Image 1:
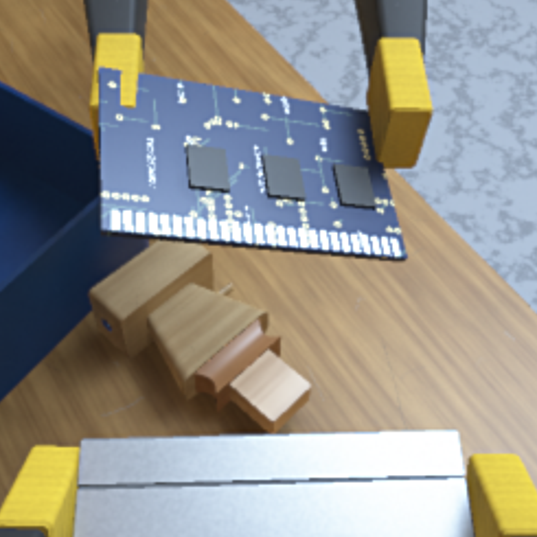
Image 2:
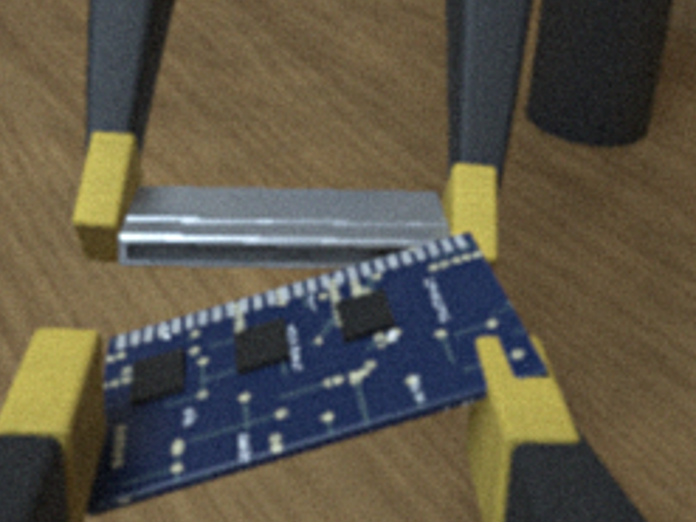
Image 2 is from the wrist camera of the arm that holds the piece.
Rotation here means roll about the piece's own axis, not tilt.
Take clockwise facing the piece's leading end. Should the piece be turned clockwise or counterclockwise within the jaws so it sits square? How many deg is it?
Counterclockwise, 17 degrees

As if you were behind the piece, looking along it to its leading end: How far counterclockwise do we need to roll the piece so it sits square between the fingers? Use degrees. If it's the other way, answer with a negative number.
-17

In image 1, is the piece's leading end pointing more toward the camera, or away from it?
Toward
